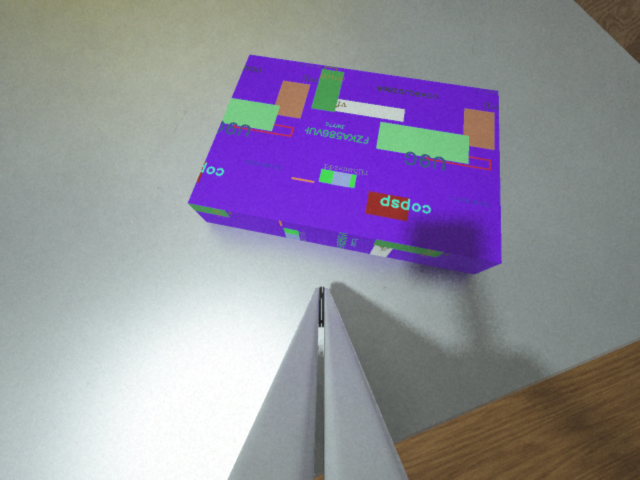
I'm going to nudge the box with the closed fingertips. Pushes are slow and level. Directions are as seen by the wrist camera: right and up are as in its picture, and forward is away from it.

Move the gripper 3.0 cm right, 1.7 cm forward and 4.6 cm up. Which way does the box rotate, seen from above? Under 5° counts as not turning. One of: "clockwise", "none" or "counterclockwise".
counterclockwise
